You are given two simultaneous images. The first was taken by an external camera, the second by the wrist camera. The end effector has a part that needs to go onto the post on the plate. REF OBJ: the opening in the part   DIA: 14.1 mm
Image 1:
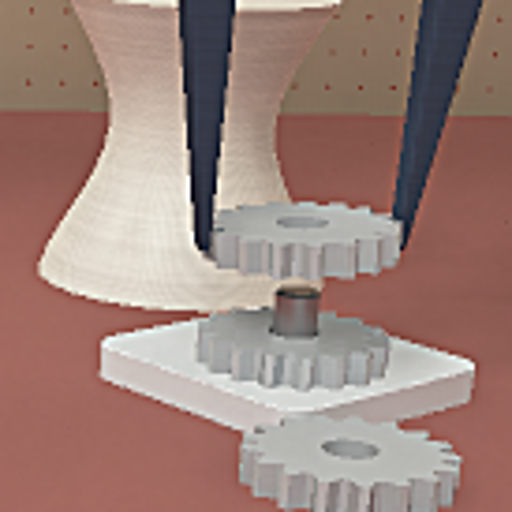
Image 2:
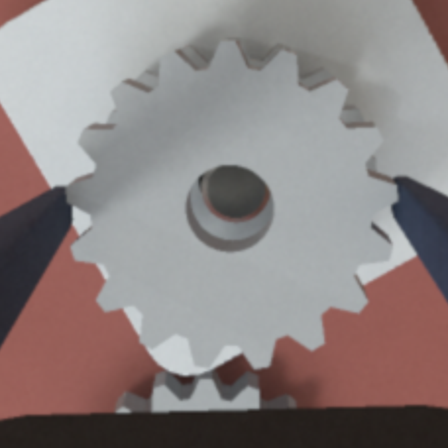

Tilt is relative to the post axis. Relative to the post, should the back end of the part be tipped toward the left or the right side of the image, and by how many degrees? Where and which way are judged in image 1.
Toward the right side, 2.7 degrees
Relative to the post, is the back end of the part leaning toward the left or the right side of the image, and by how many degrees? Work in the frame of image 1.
Toward the left side, 2.7 degrees
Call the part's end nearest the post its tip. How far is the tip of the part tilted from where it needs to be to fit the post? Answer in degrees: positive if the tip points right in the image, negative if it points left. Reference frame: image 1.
+2.7°
